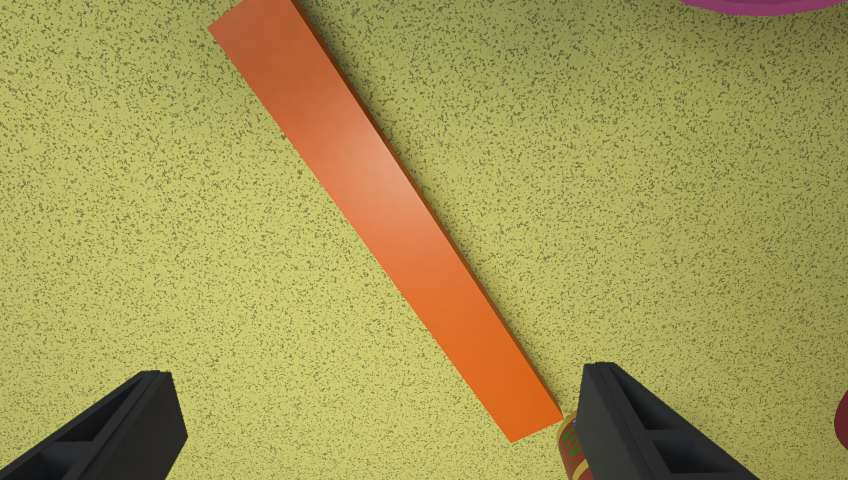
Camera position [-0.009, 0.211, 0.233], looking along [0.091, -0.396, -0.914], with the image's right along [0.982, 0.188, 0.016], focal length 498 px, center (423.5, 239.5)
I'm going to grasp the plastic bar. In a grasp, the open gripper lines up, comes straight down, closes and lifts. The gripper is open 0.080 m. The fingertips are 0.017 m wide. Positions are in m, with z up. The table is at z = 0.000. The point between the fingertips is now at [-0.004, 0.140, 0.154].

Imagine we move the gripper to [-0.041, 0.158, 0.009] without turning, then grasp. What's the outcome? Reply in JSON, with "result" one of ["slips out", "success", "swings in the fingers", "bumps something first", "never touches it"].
{"result": "swings in the fingers"}

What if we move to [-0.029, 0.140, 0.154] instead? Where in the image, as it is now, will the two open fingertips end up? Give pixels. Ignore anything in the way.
[48, 386] and [455, 378]
